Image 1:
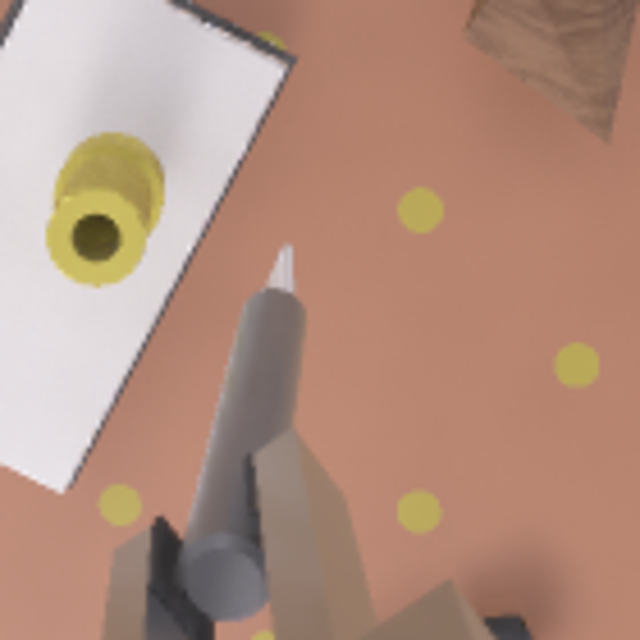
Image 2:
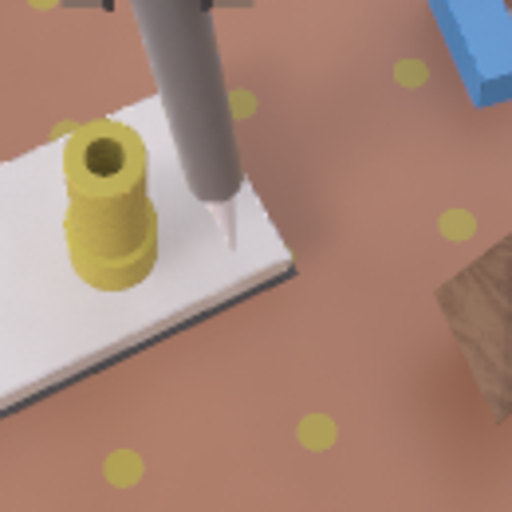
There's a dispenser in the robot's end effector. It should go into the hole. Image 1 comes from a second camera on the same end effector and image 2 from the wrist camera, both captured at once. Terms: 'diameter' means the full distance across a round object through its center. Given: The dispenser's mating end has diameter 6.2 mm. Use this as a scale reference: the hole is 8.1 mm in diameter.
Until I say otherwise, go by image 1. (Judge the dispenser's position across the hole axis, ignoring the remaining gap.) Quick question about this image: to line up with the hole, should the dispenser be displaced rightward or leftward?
It should be displaced leftward.
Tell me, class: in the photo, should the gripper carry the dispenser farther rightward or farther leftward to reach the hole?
It should carry it farther leftward.
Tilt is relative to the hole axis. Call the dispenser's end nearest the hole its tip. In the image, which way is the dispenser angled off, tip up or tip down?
Tip up
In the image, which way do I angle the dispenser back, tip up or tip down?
Tip down
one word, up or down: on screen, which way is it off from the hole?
down
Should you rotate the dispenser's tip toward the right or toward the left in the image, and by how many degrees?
Toward the left, 6°
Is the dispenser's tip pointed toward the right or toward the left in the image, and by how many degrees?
Toward the right, 6°
